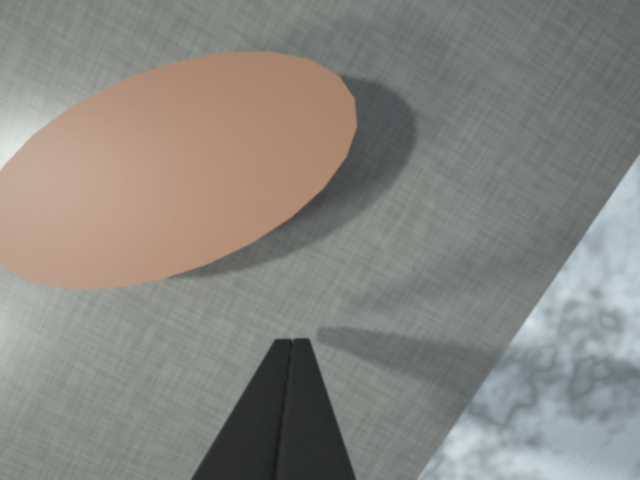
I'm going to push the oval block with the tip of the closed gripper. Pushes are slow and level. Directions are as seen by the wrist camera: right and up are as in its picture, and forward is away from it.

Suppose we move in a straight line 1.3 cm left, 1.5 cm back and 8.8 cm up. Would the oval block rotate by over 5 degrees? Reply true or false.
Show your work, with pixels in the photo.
The push goes from (292, 344) to (251, 101).
In the photo, it goes mostly up.
The center of mass is at (180, 177).
The push's line passes right of the center of mass.
Pushing up, right of the center of mass, turns it counterclockwise.
Answer: true
